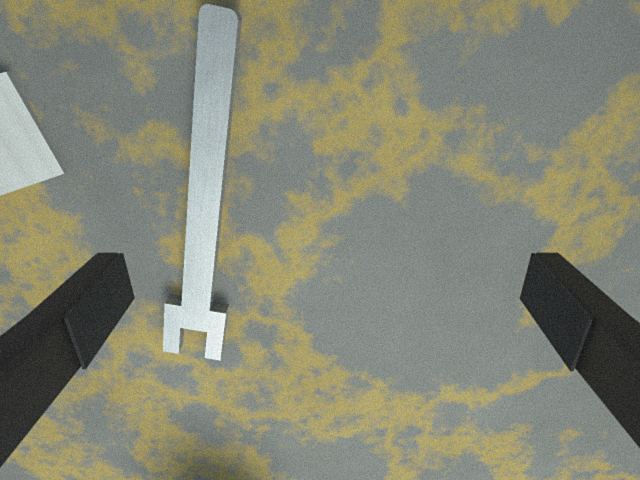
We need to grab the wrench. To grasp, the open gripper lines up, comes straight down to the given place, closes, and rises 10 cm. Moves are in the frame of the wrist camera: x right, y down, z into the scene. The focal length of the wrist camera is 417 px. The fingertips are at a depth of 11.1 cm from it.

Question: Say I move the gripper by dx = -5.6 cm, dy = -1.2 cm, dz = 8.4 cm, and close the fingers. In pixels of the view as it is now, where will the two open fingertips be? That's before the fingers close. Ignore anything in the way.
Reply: (92, 234) and (315, 233)

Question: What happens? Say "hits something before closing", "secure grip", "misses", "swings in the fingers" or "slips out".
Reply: secure grip

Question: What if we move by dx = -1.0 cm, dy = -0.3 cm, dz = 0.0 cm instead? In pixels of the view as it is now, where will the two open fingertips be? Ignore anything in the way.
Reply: (90, 264) and (485, 264)
